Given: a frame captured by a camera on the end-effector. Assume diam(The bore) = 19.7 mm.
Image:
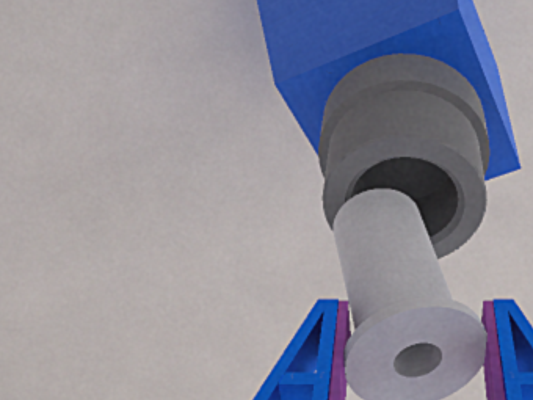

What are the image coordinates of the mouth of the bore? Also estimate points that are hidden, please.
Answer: (404, 205)
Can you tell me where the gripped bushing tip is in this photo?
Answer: (376, 225)
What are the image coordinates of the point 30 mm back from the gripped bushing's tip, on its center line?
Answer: (413, 344)
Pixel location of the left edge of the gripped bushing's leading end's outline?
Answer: (333, 230)
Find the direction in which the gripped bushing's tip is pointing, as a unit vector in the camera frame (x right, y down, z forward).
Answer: [-0.21, -0.62, 0.76]
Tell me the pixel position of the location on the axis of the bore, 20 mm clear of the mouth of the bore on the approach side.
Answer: (405, 281)
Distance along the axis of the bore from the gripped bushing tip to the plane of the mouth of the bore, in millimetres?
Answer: 1.8 mm
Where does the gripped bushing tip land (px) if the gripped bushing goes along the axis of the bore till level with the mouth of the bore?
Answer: (377, 218)
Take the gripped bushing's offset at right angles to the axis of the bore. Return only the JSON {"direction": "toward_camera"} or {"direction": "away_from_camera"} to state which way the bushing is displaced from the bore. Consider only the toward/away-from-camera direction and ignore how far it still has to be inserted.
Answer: {"direction": "away_from_camera"}
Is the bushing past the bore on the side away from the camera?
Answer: Yes
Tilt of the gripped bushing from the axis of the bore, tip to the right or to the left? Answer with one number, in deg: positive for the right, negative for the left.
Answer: -12
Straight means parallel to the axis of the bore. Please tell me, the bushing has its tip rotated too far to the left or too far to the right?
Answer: Too far to the left.
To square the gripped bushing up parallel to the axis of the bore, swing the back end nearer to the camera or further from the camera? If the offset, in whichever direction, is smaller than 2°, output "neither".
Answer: neither
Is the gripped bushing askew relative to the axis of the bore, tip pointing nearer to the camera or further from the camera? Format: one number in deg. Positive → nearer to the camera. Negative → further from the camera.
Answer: -1
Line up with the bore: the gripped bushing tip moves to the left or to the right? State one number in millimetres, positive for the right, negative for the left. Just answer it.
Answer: 5.1
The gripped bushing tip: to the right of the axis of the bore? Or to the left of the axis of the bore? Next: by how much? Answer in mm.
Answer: Left, 5.1 mm
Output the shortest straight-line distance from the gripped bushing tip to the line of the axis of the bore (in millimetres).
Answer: 6.0 mm
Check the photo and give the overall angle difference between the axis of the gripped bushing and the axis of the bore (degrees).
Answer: 12°
